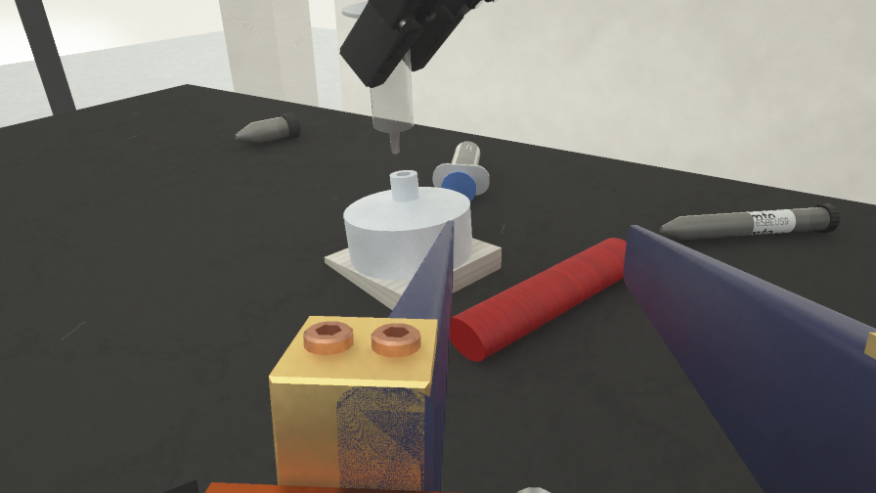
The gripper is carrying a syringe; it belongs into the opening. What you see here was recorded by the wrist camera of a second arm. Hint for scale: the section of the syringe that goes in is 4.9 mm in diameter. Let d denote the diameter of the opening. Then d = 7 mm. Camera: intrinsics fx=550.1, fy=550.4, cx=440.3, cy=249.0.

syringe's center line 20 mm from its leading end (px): (392, 112)
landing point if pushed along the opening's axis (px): (398, 174)
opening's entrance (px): (403, 174)
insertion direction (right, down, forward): [0.08, 0.91, 0.40]
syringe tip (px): (395, 152)
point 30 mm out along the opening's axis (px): (396, 111)

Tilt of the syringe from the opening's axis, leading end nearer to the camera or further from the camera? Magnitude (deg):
13 deg further

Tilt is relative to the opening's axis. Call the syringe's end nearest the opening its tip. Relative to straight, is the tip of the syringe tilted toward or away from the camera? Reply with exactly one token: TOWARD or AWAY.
AWAY
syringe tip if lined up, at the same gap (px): (401, 151)
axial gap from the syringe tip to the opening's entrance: 11 mm
